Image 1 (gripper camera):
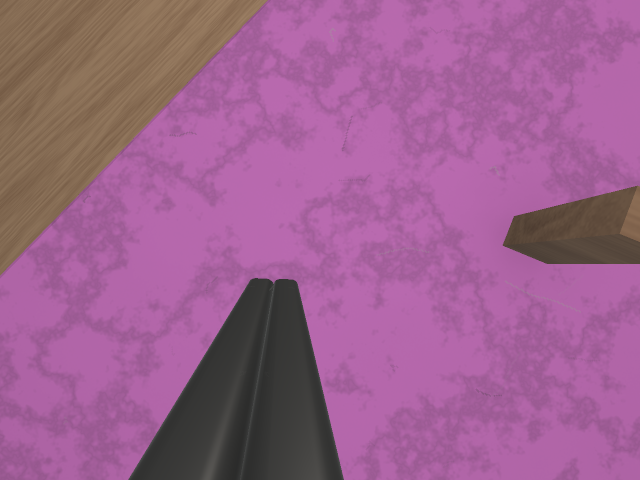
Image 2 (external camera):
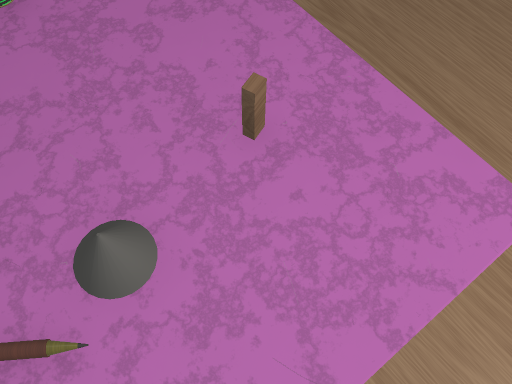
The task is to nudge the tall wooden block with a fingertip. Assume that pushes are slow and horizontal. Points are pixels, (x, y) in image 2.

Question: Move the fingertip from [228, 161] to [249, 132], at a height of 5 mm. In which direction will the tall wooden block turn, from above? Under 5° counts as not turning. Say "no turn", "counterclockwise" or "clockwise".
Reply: no turn
